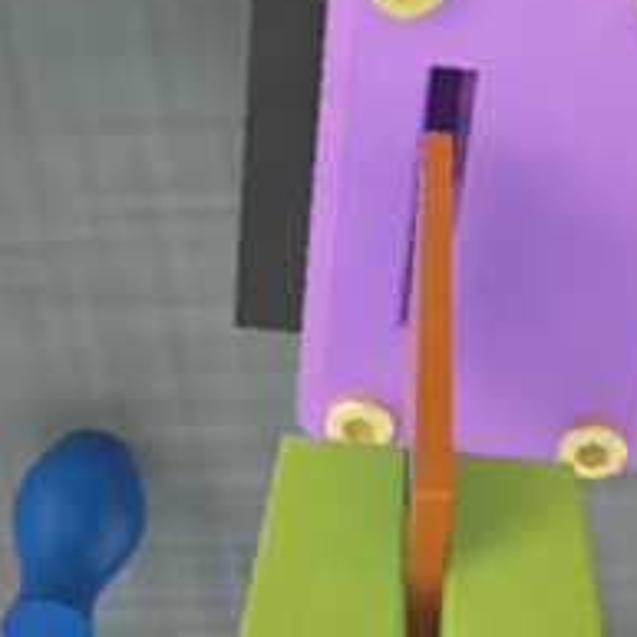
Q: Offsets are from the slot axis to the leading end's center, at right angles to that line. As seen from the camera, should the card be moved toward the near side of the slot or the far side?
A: near

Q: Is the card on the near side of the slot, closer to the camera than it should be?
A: No

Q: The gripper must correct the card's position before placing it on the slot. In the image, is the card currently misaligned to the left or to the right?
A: To the left

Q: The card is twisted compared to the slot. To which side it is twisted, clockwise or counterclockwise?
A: Counterclockwise
